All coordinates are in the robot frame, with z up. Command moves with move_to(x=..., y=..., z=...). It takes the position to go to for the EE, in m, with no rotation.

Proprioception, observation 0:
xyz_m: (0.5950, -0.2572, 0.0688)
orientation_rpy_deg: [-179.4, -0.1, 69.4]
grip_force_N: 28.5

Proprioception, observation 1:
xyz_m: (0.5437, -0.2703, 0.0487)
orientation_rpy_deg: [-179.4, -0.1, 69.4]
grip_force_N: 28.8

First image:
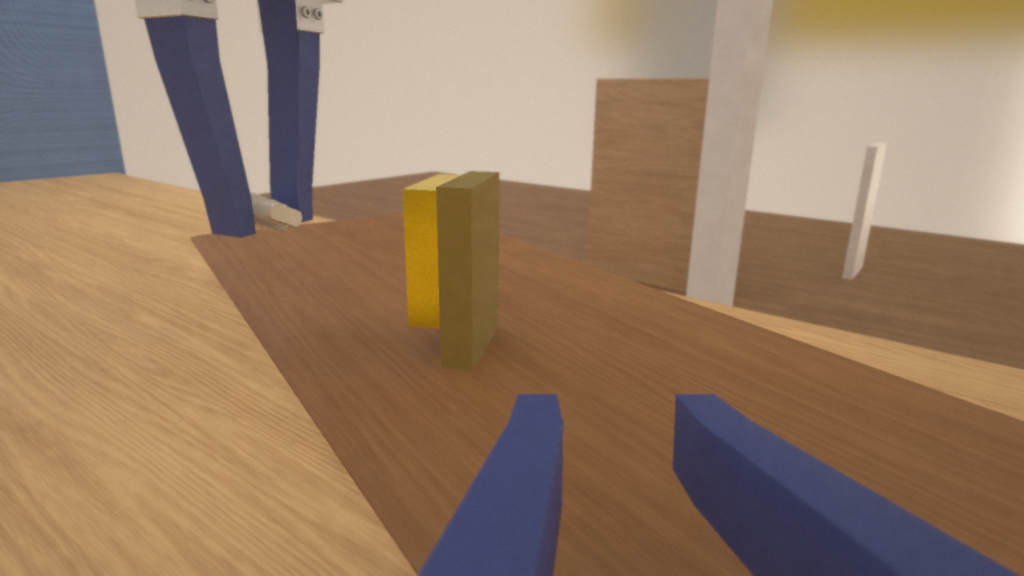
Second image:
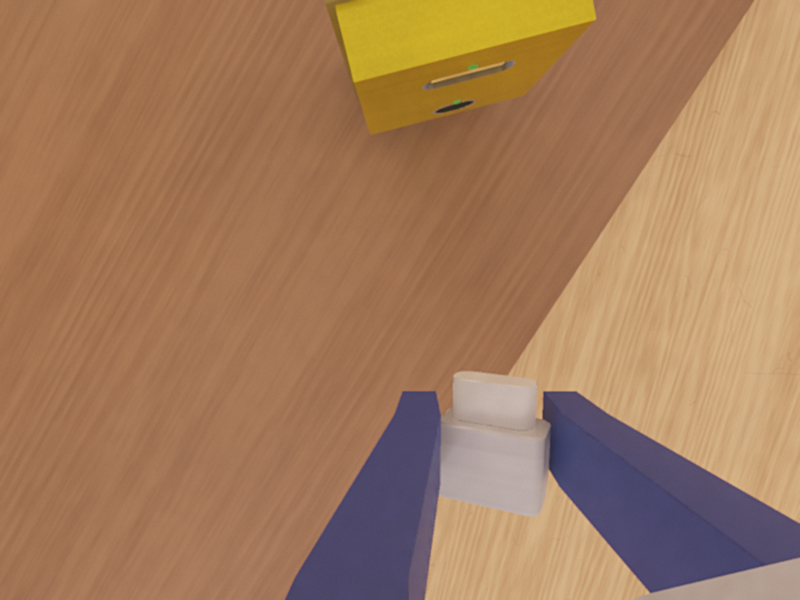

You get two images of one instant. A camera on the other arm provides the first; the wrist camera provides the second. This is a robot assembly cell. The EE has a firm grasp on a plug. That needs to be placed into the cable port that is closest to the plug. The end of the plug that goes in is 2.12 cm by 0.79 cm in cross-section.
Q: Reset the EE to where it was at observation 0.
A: move_to(x=0.5950, y=-0.2572, z=0.0688)
